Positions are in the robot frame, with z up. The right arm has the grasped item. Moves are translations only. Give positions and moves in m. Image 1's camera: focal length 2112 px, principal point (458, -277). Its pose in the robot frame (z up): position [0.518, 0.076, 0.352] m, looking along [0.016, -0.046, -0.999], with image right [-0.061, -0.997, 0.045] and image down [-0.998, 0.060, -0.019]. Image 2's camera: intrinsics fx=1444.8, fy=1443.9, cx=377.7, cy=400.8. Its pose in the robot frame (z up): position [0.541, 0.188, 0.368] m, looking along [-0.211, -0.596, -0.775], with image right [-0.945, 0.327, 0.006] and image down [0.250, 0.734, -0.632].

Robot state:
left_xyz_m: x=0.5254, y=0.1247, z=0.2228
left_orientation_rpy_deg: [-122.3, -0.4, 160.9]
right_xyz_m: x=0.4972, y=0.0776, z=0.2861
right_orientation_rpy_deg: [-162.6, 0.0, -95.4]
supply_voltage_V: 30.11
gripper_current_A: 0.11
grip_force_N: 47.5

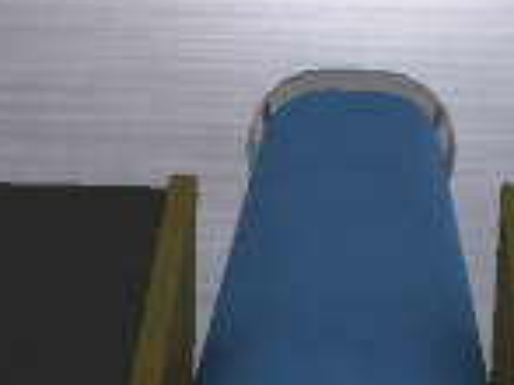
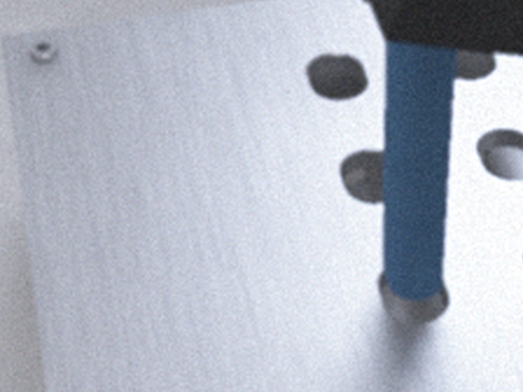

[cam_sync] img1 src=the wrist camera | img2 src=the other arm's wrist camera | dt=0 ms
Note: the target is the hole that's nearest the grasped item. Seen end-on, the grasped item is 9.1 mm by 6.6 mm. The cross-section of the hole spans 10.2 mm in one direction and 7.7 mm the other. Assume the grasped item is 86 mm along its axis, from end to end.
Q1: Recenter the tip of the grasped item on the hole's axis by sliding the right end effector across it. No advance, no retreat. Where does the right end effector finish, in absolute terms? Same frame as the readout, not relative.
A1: x=0.4970, y=0.0776, z=0.2861

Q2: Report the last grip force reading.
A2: 47.5 N
